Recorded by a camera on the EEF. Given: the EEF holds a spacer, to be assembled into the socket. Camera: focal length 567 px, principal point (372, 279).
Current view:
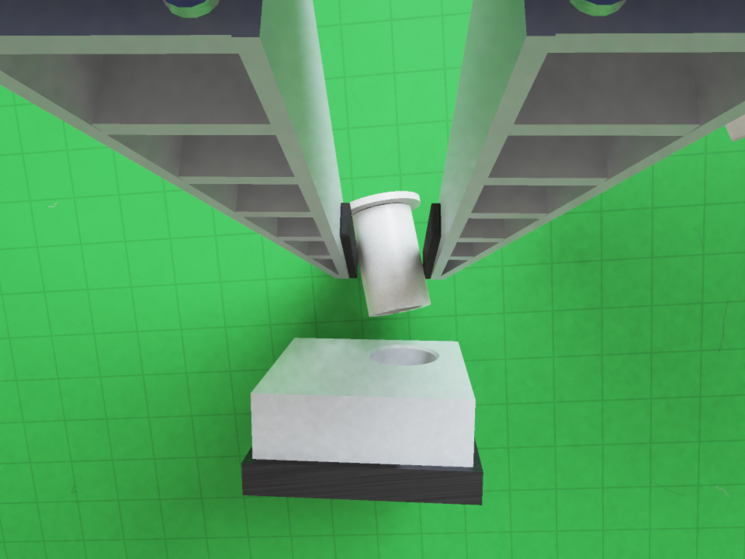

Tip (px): (399, 310)
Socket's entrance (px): (402, 354)
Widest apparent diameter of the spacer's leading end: 63 px
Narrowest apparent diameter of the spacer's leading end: 4 px
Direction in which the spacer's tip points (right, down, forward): [0.19, 0.97, -0.13]
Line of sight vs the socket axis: 73 degrees
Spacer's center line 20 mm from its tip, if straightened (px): (400, 243)
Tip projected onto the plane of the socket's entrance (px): (399, 354)
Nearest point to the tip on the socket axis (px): (403, 310)
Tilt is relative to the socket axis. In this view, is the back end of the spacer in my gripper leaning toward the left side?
Yes
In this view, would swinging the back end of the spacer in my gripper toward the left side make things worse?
Yes
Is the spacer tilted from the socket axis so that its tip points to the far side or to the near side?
Near side
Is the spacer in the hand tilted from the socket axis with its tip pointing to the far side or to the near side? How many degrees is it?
16 degrees to the near side
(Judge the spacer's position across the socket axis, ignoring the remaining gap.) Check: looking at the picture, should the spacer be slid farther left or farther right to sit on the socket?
Farther right
